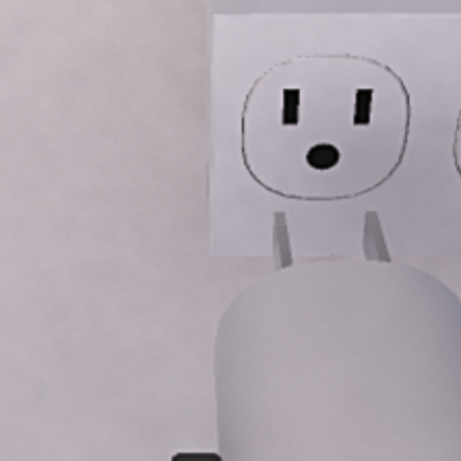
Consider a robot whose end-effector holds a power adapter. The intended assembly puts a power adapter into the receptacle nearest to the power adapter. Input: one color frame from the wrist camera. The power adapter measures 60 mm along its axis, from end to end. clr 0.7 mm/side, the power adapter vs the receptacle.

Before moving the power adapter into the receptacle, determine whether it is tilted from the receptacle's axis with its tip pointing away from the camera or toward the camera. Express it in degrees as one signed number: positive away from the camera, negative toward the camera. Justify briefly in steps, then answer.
If it were straight, the power adapter would be seen about 45° from end-on
It's seen about 42° from end-on
Its rear end leans 45 - 42 = 3° toward the camera, so its tip points away from the camera
Final answer: +3
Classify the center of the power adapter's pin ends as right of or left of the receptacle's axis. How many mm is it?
Left, 4.4 mm
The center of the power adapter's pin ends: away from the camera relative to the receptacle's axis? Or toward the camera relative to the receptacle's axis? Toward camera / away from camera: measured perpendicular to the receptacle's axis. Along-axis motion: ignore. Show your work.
Tip at [321, 255], receptacle at [325, 130]
Gap along the axis ≈ 36.3 mm
Pushed straight in, it lands at [294, 105]
Its miss has a component of 30.0 px toward the camera
Scale that way ≈ 4.56 px/mm
Offset = 30.0 / 4.56 = 6.6 mm
Final answer: Toward
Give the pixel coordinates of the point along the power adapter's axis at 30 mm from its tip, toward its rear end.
[357, 439]
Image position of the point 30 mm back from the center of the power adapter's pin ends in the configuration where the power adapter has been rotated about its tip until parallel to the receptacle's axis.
[355, 447]
